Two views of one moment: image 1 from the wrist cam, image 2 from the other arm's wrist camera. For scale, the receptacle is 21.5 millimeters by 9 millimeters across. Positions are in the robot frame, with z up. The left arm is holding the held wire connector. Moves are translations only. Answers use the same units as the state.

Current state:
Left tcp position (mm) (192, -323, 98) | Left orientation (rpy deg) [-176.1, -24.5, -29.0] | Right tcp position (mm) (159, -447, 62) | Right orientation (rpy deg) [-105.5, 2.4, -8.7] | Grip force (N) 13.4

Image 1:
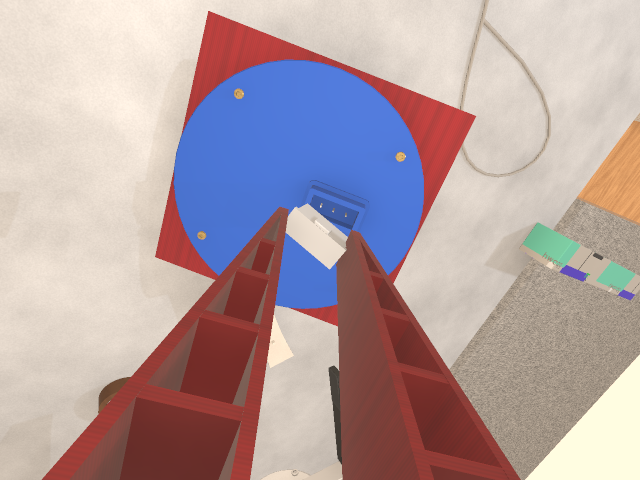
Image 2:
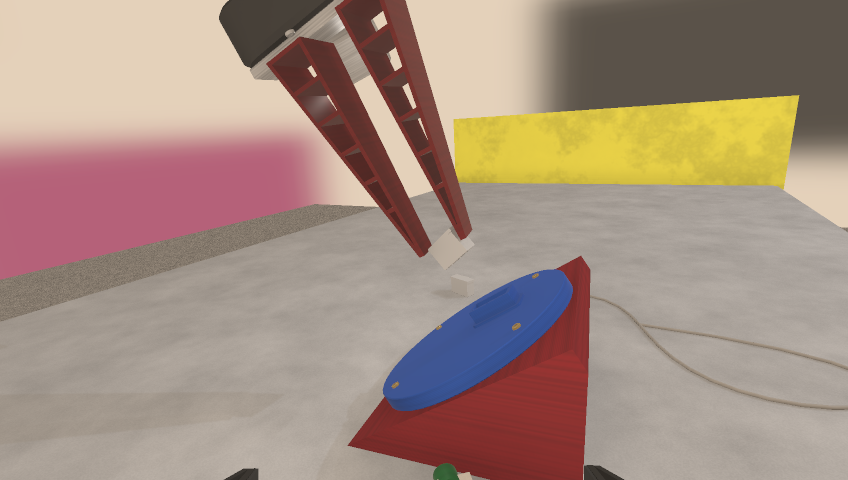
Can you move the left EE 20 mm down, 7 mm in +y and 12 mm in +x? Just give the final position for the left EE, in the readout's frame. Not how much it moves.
(204, -316, 78)
